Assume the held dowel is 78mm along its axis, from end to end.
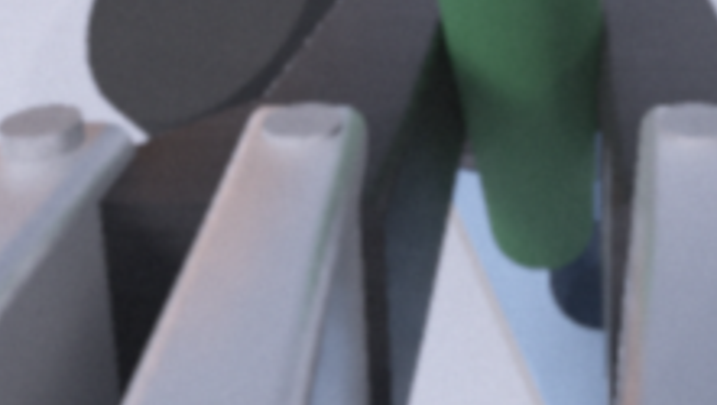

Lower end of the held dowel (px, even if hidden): [542, 220]
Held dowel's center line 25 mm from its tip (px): [535, 146]
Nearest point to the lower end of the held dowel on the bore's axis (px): [593, 241]
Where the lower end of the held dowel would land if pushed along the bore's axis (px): [554, 253]

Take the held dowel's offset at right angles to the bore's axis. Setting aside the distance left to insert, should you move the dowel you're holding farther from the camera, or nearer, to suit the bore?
Nearer

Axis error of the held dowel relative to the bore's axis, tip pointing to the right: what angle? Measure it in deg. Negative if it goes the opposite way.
-5

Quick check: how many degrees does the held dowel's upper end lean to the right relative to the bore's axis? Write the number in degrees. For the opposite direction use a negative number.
5

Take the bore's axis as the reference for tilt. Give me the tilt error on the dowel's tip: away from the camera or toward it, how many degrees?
Away from the camera, 5°

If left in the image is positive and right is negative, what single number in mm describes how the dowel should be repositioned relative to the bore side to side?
-5.0 mm

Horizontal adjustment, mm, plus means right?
5.0 mm
